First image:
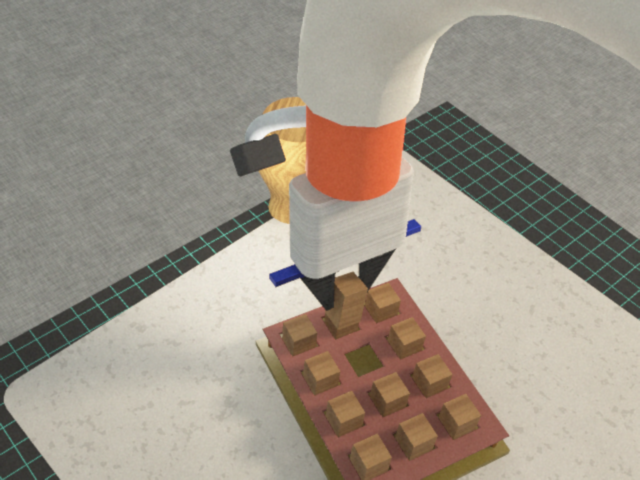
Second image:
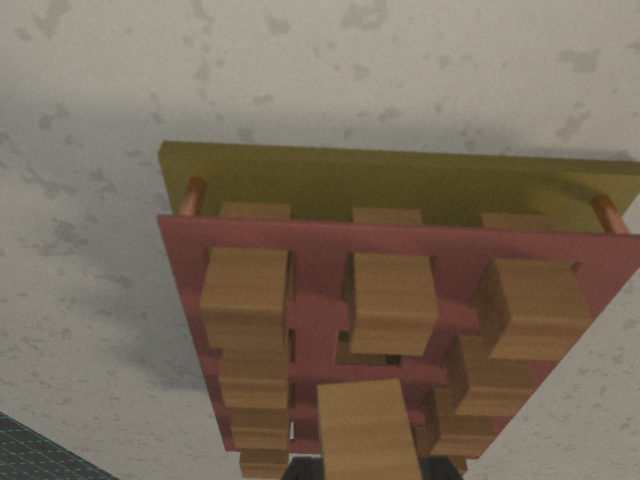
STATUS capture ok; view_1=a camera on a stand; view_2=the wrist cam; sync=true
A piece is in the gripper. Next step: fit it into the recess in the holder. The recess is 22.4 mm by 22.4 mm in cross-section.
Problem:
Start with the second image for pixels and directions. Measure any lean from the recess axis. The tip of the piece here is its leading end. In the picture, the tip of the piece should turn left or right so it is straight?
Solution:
right

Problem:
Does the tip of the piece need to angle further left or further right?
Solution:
Further right

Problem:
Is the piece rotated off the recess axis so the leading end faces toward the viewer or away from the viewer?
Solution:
Away

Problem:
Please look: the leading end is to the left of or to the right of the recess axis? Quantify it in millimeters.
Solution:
Left, 4.8 mm

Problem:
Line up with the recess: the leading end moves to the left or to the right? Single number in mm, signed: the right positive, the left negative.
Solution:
4.8

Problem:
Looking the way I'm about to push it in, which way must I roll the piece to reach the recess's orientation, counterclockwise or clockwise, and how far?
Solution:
Clockwise, 2°.

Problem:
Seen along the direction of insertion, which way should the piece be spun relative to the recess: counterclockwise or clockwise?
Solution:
It should be spun clockwise.

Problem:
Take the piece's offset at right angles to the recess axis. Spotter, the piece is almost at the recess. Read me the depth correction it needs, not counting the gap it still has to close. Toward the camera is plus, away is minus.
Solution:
-25.5 mm

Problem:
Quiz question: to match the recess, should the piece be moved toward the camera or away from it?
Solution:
Away from it

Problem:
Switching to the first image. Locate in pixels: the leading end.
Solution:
(342, 317)

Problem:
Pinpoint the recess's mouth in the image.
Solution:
(364, 359)

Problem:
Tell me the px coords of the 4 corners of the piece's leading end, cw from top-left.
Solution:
(324, 312), (346, 304), (360, 322), (338, 330)

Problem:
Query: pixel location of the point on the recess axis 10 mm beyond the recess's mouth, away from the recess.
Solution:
(365, 352)

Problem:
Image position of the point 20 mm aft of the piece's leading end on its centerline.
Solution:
(346, 298)

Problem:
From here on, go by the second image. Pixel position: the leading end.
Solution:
(356, 401)

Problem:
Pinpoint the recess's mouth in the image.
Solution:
(370, 351)

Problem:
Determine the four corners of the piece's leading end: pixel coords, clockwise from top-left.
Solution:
(317, 384), (398, 377), (390, 417), (317, 423)

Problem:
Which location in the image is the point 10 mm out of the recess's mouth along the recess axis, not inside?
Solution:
(372, 379)

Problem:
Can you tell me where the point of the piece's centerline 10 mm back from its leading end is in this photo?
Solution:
(362, 441)

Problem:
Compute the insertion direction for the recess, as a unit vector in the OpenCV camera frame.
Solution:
[0.02, -0.73, 0.68]

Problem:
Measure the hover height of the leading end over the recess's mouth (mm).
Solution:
28.3 mm

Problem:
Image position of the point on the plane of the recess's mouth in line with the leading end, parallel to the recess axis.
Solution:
(352, 307)

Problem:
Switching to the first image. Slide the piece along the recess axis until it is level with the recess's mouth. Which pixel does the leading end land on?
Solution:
(339, 338)

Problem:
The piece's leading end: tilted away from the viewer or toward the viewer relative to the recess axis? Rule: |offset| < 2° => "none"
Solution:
Toward

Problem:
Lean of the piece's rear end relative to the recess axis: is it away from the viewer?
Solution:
Yes
